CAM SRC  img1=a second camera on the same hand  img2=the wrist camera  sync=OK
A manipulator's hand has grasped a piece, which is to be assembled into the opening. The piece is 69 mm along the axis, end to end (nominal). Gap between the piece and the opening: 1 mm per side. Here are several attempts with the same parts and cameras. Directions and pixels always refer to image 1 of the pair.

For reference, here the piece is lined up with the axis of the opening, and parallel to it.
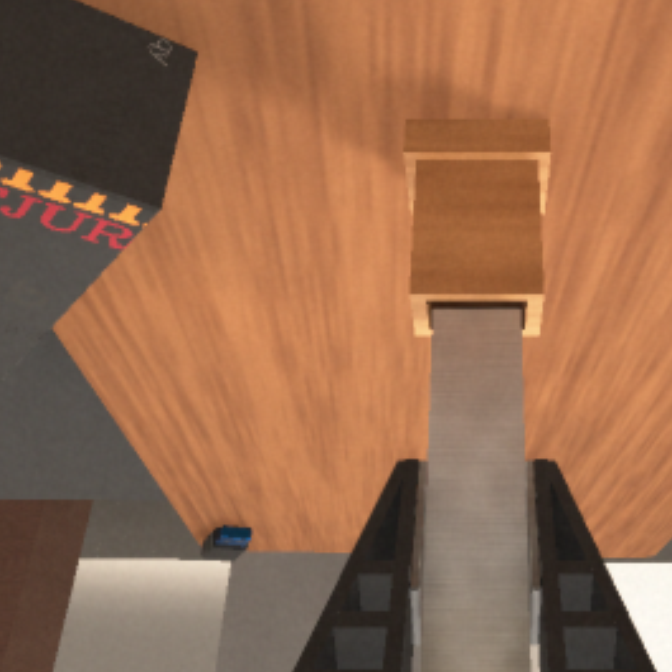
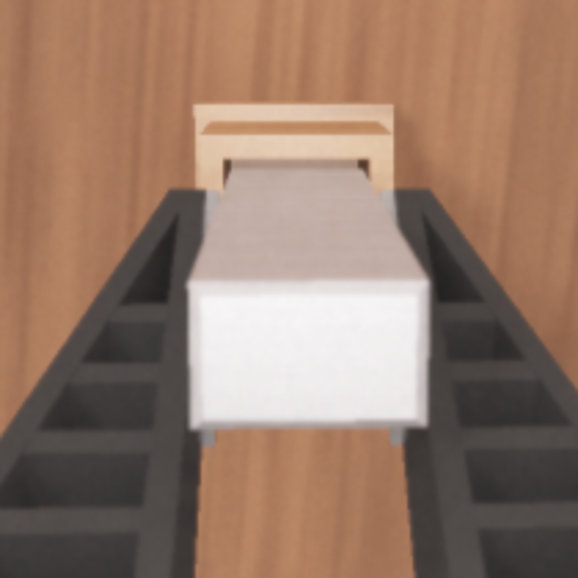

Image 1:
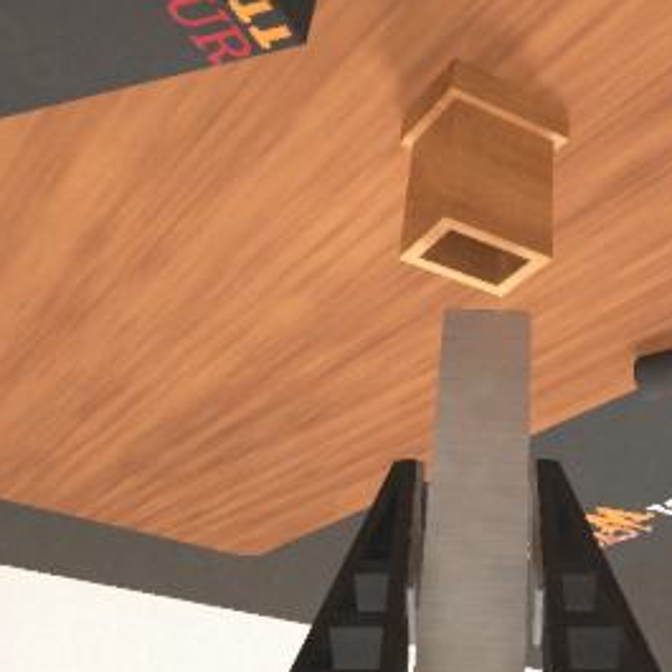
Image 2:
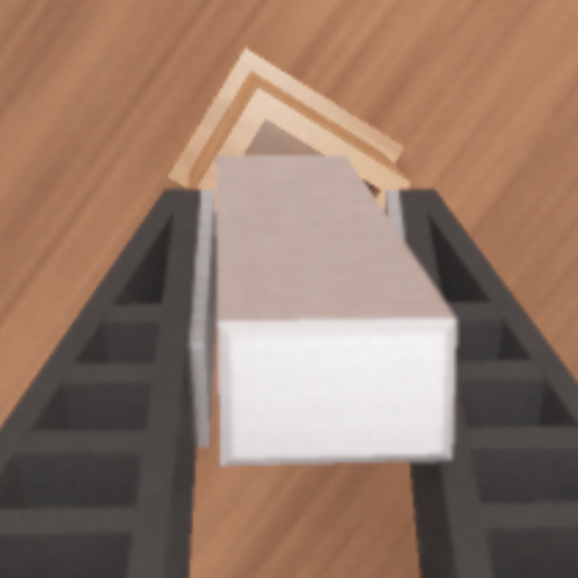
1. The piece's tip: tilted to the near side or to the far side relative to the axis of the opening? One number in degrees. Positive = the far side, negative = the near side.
0
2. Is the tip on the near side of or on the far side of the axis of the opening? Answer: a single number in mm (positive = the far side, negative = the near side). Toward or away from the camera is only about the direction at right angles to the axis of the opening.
+1.6
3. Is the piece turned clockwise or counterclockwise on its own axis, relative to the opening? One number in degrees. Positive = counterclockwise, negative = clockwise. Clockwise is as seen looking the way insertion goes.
+32
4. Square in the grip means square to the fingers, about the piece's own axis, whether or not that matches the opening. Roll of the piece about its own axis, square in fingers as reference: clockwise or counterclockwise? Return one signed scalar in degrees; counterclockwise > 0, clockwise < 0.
0
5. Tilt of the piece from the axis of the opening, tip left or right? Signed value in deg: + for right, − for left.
0
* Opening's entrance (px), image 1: (474, 258)

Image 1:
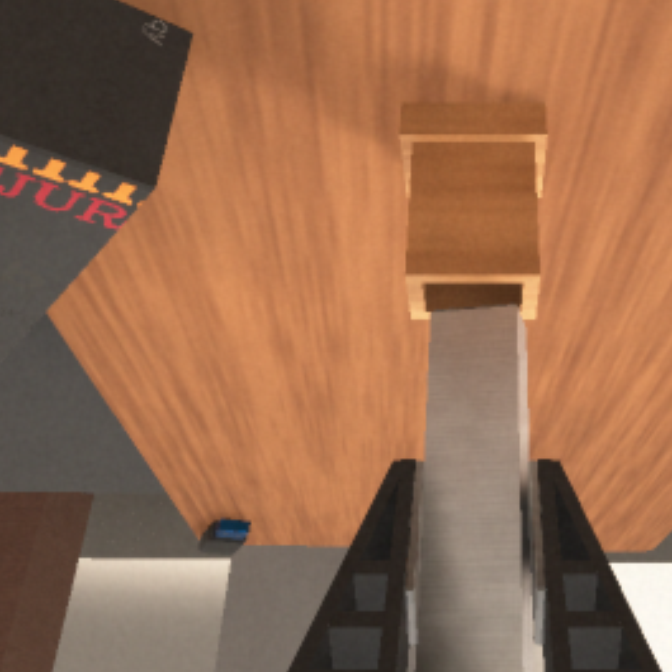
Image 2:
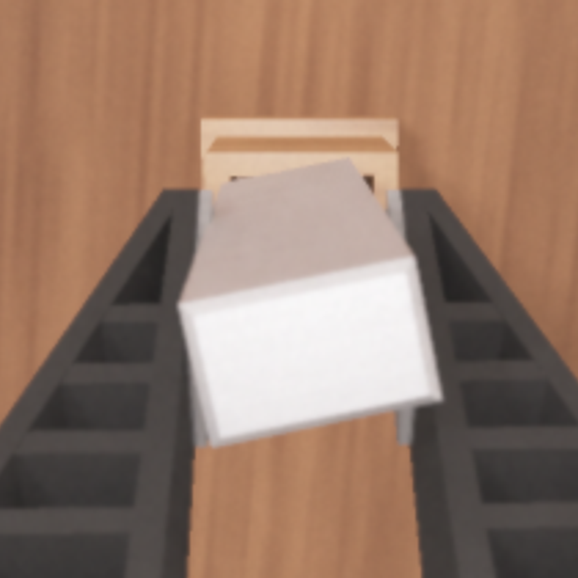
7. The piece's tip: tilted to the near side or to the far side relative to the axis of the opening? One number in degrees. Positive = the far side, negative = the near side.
0
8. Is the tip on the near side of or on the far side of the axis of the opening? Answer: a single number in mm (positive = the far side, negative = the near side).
+1.9
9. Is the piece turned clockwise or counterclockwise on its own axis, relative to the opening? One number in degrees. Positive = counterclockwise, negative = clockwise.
+11
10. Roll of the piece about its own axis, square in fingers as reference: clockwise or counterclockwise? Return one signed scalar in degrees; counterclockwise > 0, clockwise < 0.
+11
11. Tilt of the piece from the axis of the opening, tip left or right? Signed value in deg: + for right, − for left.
0
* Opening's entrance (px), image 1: (473, 297)

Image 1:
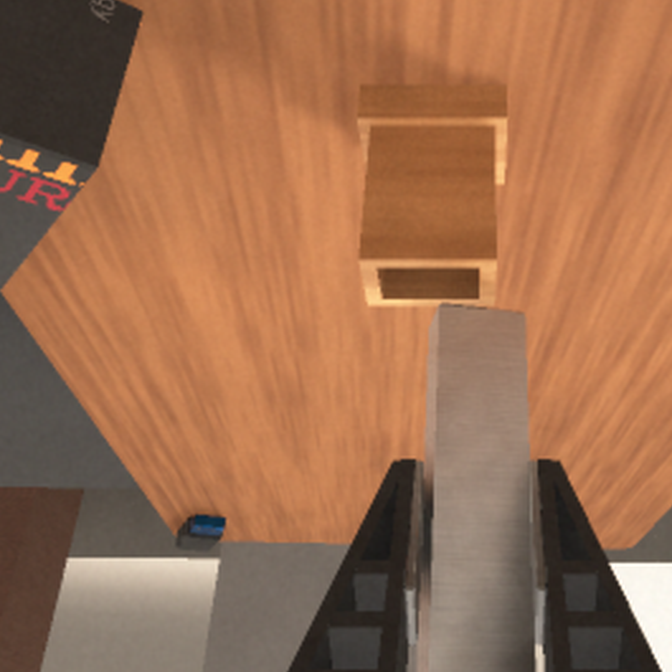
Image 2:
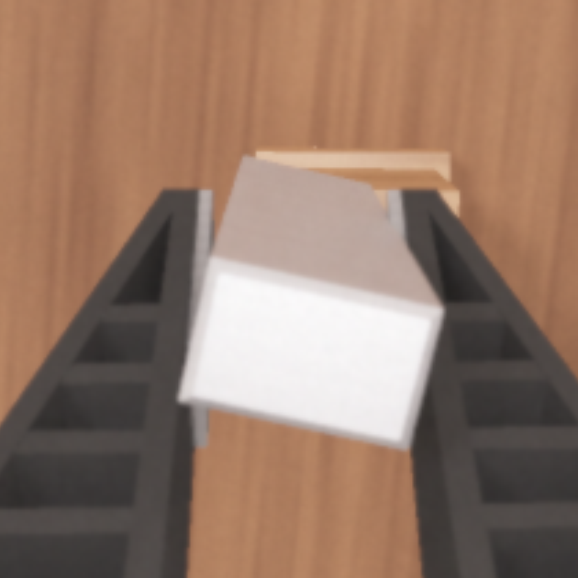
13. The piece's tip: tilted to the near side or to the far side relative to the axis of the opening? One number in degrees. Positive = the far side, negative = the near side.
0
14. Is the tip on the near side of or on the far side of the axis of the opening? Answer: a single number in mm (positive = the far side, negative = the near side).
+5.9
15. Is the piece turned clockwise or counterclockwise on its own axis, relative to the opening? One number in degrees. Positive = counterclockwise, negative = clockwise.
-13
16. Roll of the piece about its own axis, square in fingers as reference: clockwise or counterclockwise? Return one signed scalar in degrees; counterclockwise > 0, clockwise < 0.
-13
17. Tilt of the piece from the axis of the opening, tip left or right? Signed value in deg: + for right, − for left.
0
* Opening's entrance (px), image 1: (429, 283)

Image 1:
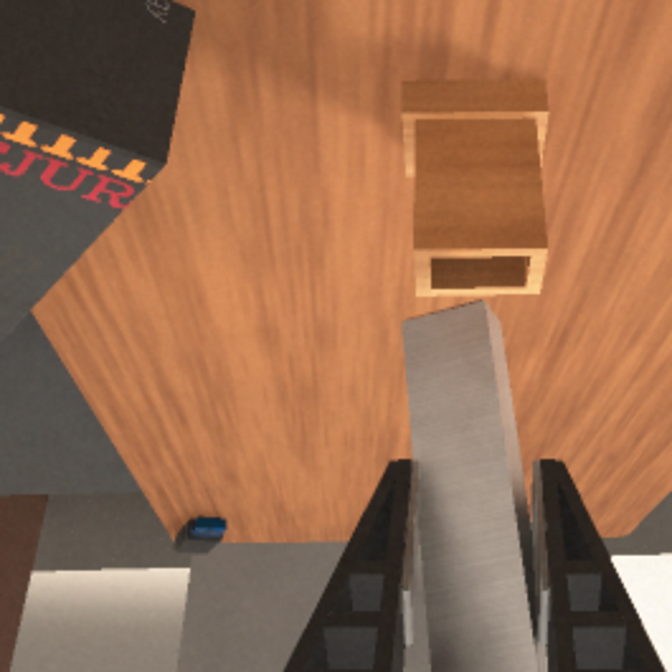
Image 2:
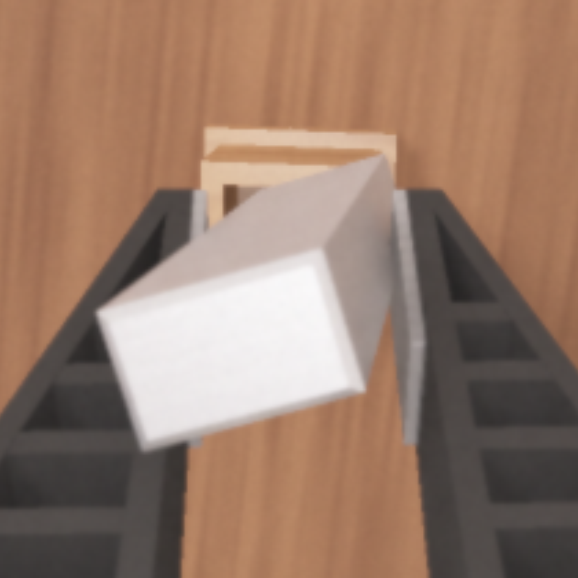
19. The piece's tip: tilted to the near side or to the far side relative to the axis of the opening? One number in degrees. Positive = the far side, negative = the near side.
0
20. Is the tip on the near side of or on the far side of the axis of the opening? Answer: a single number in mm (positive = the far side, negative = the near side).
+3.6
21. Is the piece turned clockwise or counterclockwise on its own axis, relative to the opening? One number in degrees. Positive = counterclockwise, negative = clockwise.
+19
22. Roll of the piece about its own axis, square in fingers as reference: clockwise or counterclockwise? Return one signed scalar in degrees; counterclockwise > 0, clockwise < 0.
+17
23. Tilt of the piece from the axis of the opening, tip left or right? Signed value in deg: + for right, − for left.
-5
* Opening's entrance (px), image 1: (479, 273)
